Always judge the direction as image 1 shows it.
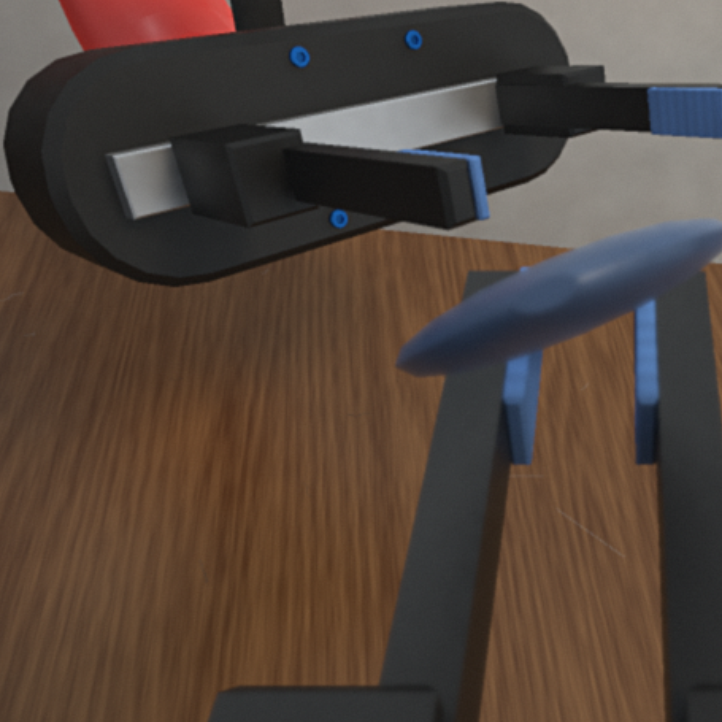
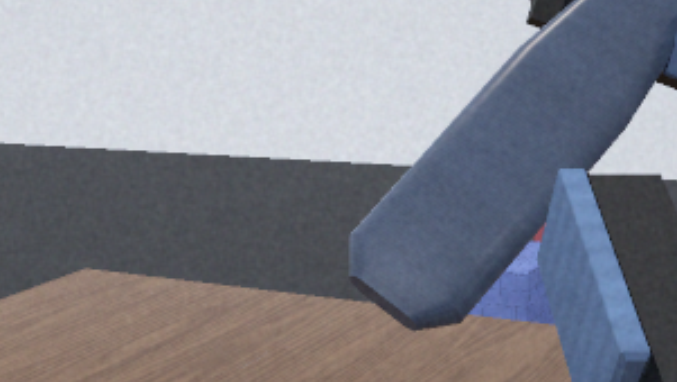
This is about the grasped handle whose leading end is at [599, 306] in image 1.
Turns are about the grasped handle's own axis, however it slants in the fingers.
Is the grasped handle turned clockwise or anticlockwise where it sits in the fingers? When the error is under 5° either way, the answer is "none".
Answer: Anticlockwise
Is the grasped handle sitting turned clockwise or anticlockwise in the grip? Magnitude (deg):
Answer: Anticlockwise, 23°
